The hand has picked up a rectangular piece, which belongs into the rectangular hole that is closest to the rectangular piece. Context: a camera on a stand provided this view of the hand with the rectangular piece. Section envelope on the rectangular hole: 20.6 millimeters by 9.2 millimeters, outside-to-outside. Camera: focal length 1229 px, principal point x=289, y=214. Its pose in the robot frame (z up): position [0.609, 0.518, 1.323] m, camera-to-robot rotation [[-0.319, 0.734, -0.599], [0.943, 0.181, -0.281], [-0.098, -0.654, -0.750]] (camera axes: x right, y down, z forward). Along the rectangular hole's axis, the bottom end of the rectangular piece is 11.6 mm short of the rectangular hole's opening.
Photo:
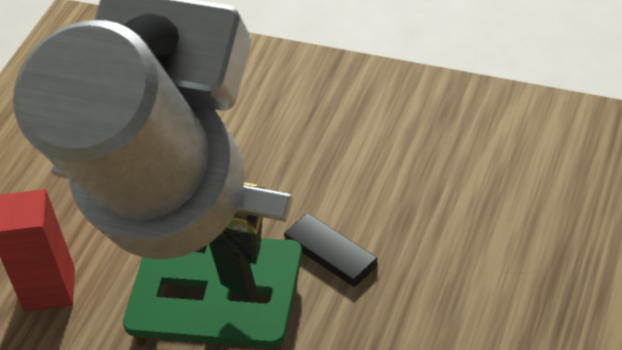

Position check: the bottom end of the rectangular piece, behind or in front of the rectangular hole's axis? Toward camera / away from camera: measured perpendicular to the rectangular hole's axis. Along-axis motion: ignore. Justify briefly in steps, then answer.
Leading end at x=239, y=288, rectangular hole at x=249, y=293
Gap along the axis ≈ 11.6 mm
Pushed straight in, it lands at x=242, y=303
Its miss has a component of 8.4 px toward the viewer
Scale that way ≈ 1.69 px/mm
Offset = 8.4 / 1.69 = 5.0 mm
Answer: In front

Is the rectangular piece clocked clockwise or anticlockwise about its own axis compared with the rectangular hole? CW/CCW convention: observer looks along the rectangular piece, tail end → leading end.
Clockwise

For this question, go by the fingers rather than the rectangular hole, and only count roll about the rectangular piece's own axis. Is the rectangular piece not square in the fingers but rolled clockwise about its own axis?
Yes

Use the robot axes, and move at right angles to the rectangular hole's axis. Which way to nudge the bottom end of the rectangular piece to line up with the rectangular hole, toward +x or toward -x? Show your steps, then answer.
Move to the right ≈ 4.2 mm, along [-0.49, 0.87, 0.00]
Move away from the viewer ≈ 4.9 mm, along [-0.87, -0.49, 0.00]
x: 4.2 × -0.49 + 4.9 × -0.87 = -6.3 mm
Answer: -x

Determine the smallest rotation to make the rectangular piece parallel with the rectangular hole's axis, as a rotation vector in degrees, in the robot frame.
[-3, 0, 0]

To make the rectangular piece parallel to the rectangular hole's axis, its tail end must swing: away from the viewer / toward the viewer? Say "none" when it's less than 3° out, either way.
none

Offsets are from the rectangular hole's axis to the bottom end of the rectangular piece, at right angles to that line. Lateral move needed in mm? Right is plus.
4.2 mm

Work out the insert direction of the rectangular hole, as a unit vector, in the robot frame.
[0.00, 0.00, -1.00]

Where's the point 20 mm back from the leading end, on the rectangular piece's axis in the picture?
x=231, y=261

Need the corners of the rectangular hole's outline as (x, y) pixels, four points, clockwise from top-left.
x=230, y=284, x=272, y=287, x=269, y=303, x=226, y=300

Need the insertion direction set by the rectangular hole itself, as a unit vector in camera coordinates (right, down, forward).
[0.10, 0.65, 0.75]

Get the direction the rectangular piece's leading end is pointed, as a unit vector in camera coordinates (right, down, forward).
[0.14, 0.66, 0.74]

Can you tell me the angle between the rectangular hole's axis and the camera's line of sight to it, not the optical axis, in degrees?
38

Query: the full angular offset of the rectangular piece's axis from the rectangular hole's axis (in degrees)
3
